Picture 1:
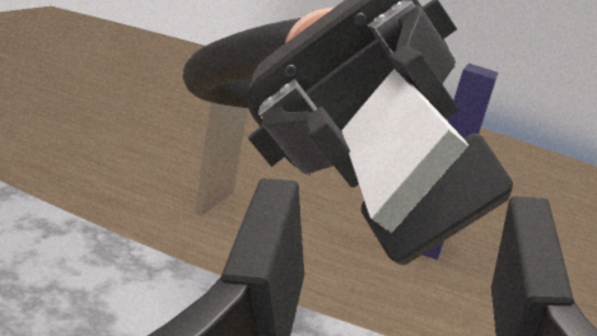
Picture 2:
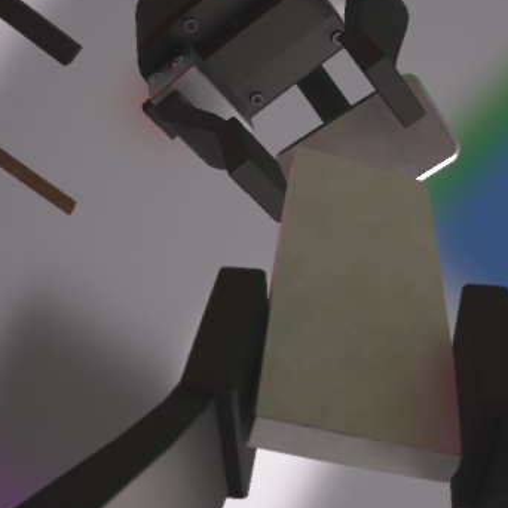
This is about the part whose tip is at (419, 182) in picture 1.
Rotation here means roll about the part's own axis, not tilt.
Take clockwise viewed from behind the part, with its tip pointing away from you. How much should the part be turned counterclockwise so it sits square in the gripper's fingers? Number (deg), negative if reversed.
14.6

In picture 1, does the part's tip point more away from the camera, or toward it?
Toward

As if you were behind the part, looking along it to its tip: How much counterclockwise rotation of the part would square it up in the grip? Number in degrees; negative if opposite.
14.6

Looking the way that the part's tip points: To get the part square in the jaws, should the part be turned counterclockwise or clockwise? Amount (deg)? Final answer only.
Counterclockwise, 14.6 deg
